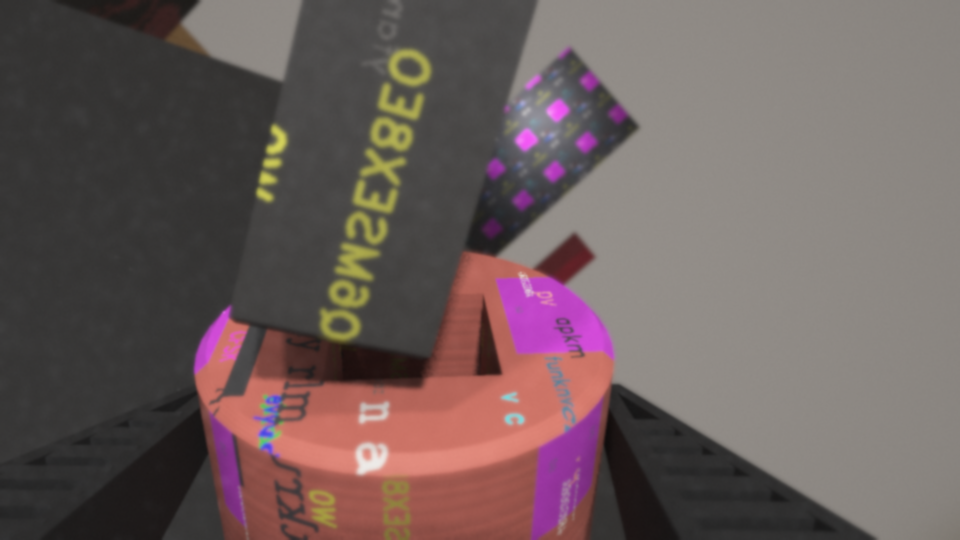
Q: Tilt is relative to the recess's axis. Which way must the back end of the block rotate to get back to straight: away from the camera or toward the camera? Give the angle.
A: Toward the camera, 11°
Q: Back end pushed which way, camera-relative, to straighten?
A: Toward the camera.
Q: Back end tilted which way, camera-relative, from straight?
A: Away from the camera.
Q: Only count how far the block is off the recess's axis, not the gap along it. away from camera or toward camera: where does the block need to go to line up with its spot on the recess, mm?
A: away from camera, 11.4 mm
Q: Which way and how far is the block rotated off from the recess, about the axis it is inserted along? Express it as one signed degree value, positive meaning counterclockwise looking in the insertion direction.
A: +6°
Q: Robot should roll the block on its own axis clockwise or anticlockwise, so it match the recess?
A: clockwise
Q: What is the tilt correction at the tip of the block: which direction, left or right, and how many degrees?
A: Right, 17°
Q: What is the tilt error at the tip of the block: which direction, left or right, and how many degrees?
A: Left, 17°
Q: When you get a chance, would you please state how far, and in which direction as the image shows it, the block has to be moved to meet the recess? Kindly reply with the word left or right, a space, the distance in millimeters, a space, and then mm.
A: right 10.7 mm
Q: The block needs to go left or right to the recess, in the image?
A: Right
